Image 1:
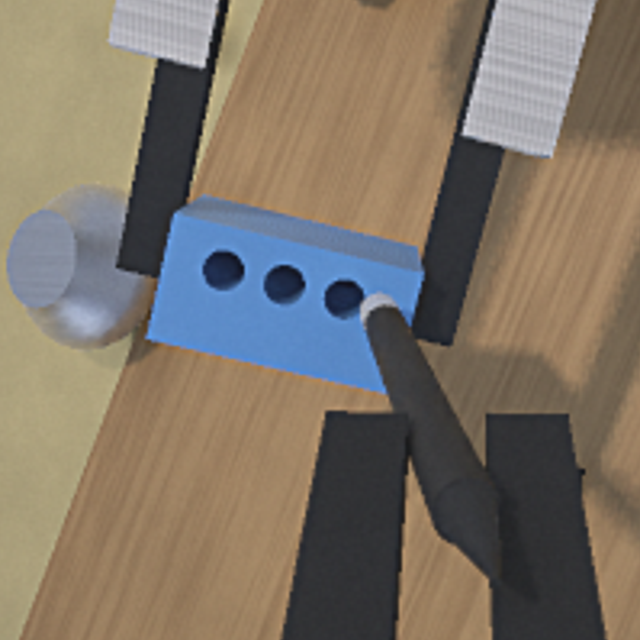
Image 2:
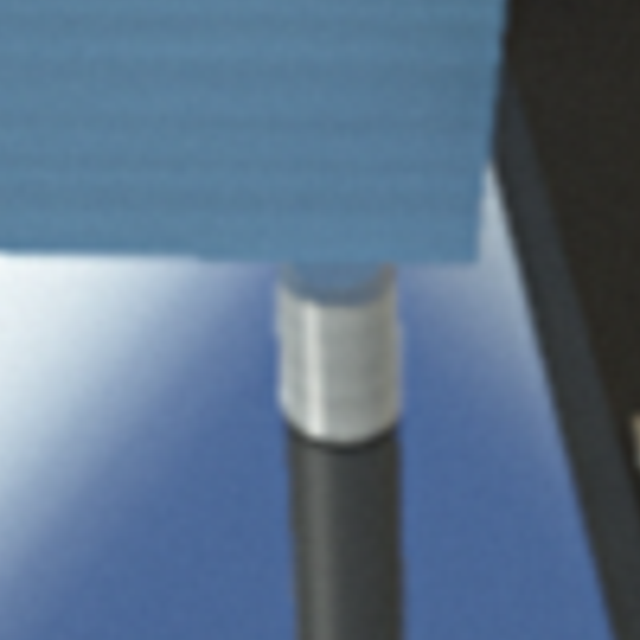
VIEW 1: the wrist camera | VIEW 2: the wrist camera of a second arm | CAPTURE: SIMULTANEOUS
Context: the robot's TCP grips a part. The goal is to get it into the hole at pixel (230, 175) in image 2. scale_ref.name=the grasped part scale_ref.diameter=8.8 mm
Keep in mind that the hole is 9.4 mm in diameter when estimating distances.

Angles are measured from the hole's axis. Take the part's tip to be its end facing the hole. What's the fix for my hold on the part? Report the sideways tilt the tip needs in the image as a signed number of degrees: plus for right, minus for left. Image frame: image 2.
5°

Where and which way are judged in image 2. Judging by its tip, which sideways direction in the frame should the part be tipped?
Right

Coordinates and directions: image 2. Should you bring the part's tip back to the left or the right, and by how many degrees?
The right, 5°

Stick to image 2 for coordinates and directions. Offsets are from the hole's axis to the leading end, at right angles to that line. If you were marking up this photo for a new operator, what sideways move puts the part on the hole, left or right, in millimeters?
Left, 8.0 mm

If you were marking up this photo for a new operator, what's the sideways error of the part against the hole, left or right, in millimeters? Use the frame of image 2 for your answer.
Right, 8.0 mm

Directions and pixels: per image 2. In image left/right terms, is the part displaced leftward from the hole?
No
